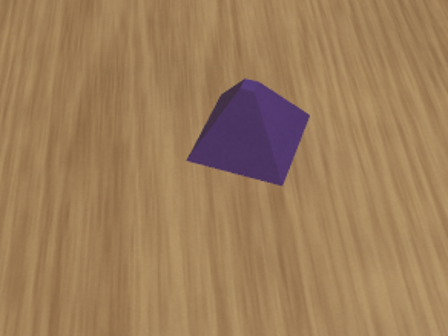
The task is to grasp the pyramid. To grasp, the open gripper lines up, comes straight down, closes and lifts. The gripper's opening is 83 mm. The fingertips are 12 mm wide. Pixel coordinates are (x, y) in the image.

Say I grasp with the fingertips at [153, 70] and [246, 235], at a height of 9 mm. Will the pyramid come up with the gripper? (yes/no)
no
